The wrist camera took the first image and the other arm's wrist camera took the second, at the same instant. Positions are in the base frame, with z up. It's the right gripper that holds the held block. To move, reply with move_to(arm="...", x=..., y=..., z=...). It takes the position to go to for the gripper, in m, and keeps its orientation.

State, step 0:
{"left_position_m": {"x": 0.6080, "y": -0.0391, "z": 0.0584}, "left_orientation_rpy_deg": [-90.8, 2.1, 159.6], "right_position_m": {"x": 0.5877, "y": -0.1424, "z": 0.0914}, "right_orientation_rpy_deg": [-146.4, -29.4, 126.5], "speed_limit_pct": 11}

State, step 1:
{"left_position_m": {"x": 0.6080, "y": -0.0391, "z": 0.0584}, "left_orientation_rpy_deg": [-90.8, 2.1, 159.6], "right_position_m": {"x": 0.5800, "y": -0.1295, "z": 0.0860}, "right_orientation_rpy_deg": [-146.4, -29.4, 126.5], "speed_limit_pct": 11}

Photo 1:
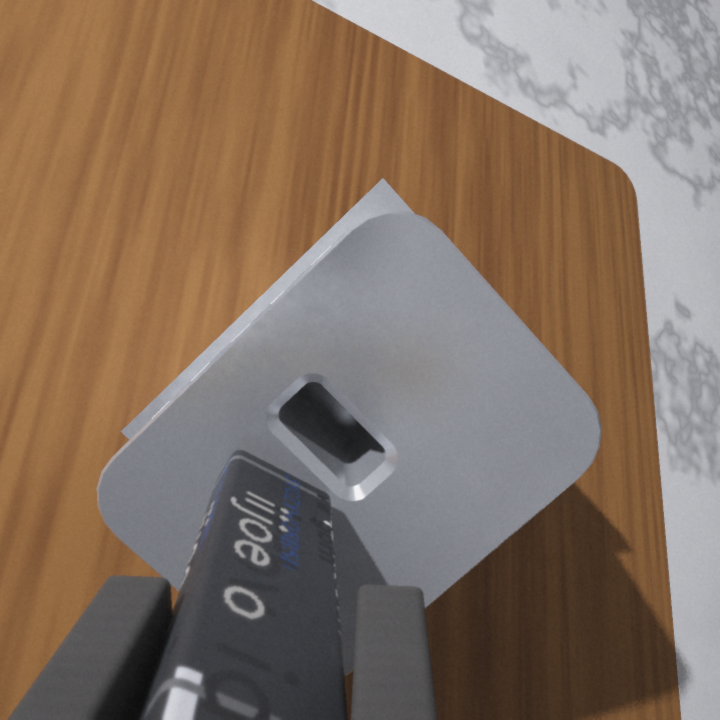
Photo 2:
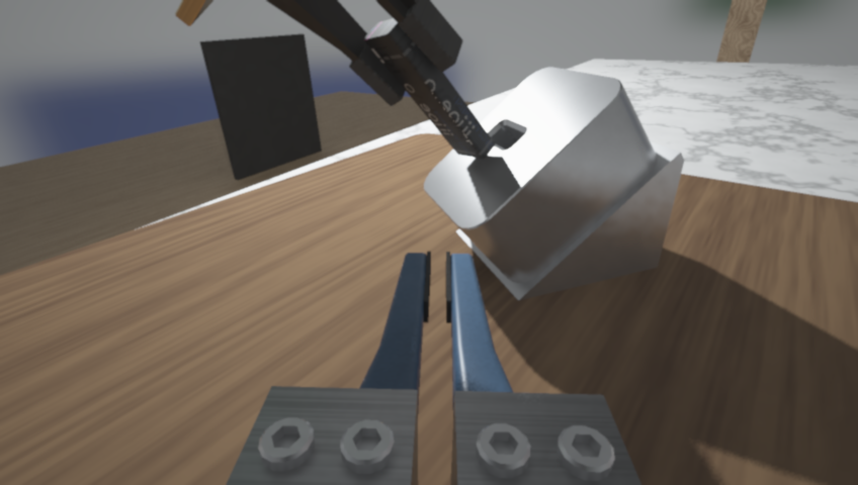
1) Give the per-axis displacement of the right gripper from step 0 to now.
{"x": -0.0077, "y": 0.0129, "z": -0.0054}
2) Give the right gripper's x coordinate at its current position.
0.5800 m
